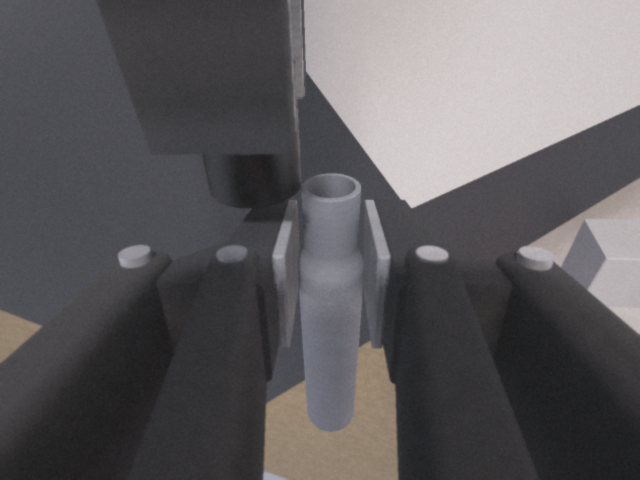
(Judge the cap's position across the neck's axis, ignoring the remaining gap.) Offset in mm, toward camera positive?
-1.6 mm

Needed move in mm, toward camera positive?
1.6 mm

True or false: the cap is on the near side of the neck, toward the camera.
False

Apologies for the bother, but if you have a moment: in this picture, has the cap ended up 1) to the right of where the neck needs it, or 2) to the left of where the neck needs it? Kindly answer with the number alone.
2

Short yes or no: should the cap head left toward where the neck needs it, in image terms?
No
